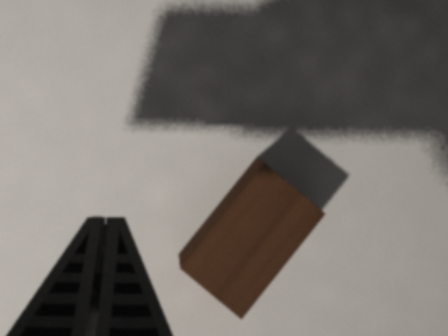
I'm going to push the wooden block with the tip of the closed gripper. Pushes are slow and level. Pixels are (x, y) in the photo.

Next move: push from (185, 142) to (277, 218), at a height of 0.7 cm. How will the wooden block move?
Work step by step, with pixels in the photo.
In the photo, it goes mostly right.
The center of mass is at (249, 234).
The push's line passes above the center of mass.
Pushing right, above the center of mass, turns it clockwise.
Answer: It slides, and turns clockwise by about 50° (seen from above).
